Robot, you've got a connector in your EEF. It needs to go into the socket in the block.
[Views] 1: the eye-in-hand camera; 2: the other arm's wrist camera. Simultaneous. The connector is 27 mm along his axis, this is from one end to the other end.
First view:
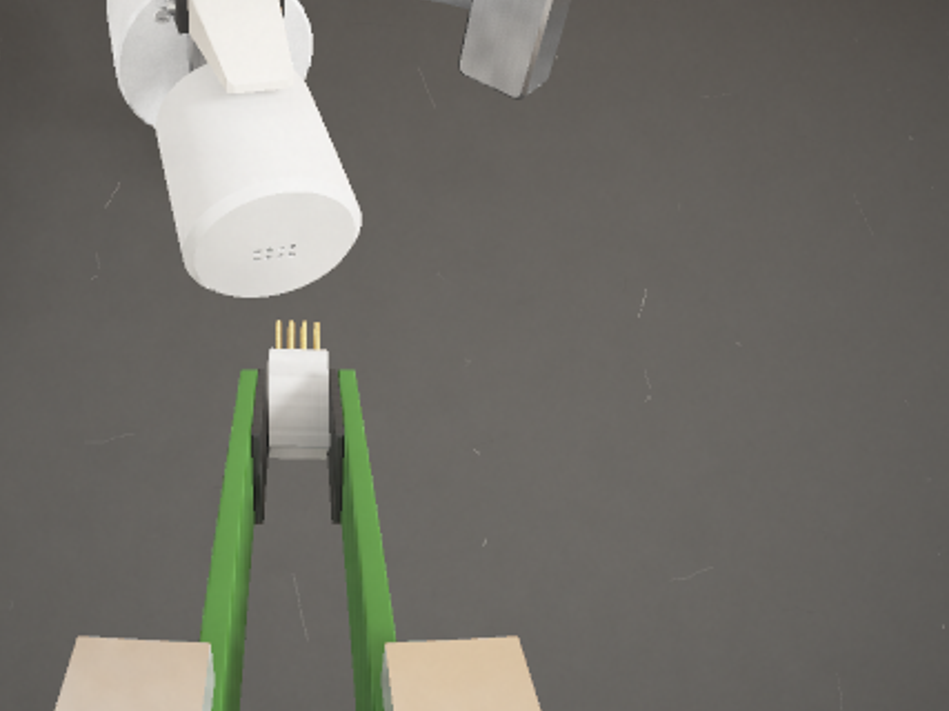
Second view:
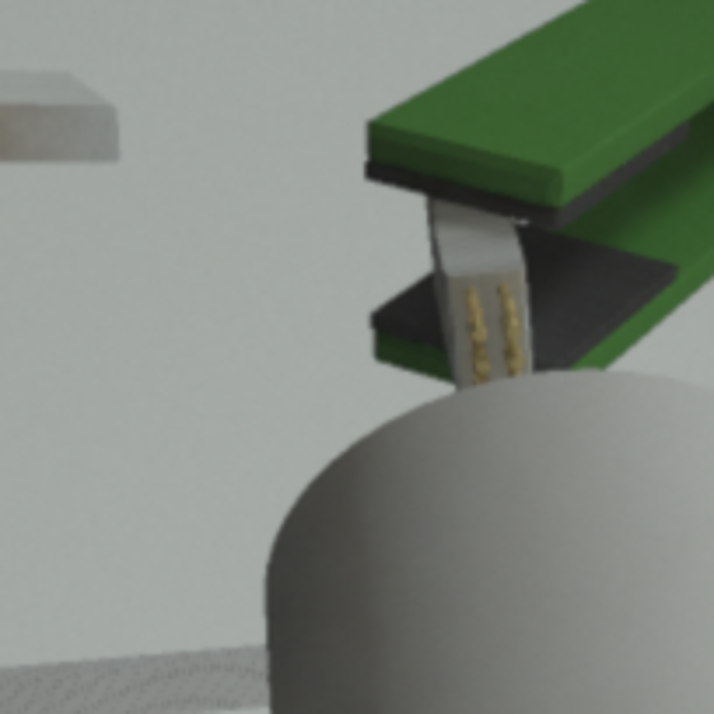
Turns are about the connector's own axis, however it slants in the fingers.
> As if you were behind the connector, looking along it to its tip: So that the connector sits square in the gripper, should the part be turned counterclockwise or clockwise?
Counterclockwise
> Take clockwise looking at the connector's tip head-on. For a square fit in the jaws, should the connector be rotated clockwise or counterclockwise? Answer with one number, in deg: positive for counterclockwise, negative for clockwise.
-5
